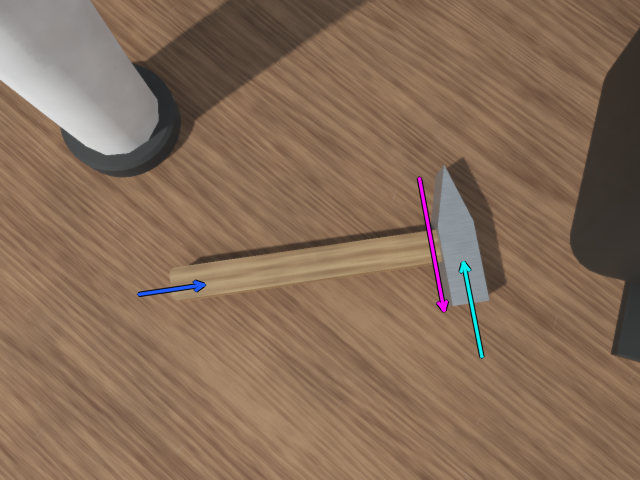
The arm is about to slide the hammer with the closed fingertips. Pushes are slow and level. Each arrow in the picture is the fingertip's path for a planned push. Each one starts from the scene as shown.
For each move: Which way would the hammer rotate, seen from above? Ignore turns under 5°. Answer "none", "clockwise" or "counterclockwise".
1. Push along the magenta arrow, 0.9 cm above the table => counterclockwise
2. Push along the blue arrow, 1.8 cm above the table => none
